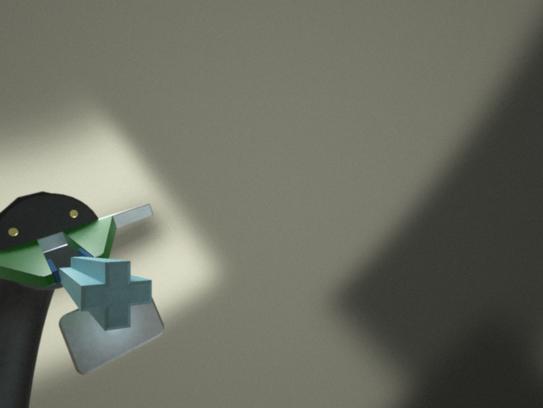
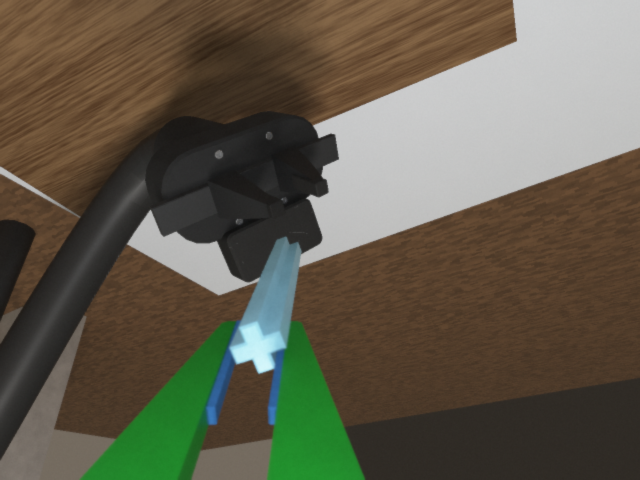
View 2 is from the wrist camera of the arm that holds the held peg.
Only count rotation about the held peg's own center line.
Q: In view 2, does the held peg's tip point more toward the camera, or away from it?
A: Away
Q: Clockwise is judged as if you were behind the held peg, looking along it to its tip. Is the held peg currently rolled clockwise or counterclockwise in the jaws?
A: Counterclockwise
